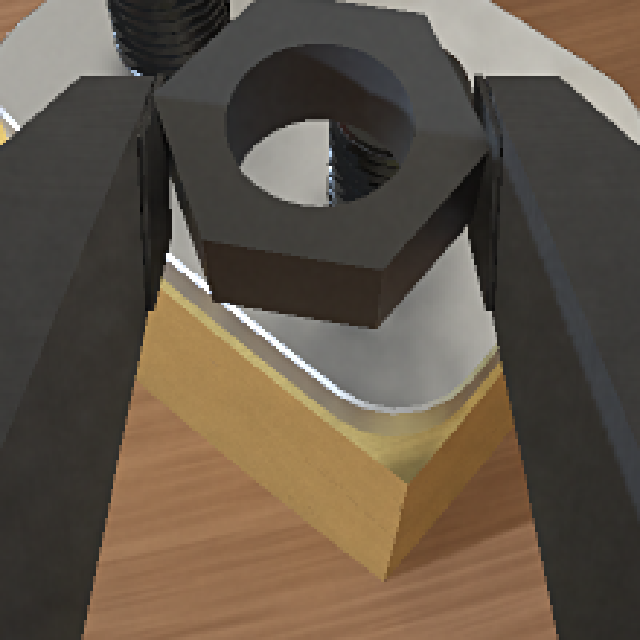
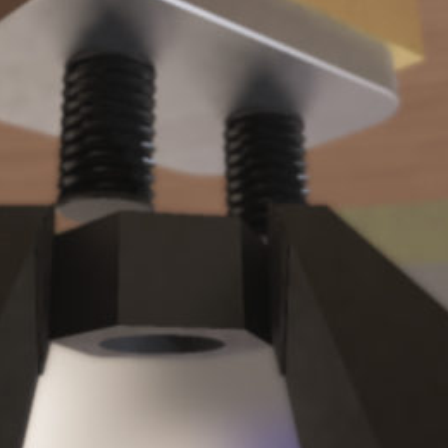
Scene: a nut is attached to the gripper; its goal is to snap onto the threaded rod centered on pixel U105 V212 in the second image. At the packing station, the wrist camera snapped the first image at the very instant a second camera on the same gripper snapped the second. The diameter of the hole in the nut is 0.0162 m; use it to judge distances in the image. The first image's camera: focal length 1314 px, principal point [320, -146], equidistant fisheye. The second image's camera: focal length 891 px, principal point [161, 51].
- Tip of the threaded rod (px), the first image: [402, 93]
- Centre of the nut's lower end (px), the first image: [319, 194]
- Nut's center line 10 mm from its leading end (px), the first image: [319, 142]
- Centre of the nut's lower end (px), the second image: [162, 239]
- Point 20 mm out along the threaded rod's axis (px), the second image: [101, 347]
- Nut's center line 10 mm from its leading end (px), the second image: [162, 316]
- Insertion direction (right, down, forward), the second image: [0.00, -0.89, 0.45]
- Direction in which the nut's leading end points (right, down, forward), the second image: [0.00, -0.89, 0.45]
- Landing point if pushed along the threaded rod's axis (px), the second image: [162, 178]
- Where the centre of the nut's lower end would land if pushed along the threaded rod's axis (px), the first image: [319, 232]
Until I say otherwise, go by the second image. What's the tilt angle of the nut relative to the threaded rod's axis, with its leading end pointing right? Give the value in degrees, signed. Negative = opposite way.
0.0
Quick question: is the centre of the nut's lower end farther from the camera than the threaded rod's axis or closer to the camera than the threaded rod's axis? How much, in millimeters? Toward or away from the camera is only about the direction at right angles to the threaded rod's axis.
Closer, 16.7 mm
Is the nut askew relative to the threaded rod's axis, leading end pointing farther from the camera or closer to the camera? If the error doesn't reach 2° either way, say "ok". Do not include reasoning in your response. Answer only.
ok
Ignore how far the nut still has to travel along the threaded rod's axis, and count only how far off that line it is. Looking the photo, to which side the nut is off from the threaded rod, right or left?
Right
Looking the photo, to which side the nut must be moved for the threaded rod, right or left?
Left
